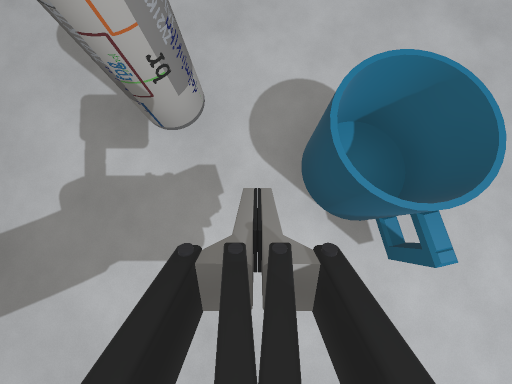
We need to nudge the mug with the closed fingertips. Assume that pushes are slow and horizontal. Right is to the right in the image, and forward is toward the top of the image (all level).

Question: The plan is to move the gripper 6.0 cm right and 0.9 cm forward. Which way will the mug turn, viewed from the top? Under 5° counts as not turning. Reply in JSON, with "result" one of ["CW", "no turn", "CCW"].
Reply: {"result": "CCW"}

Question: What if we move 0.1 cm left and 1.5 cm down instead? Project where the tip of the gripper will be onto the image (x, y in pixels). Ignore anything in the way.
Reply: (256, 209)

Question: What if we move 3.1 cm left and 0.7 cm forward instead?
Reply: (198, 192)

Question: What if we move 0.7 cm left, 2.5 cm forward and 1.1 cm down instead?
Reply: (244, 166)

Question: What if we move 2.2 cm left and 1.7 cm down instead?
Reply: (220, 210)

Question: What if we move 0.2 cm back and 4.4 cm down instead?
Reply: (257, 217)

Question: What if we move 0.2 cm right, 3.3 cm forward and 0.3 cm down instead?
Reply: (261, 147)
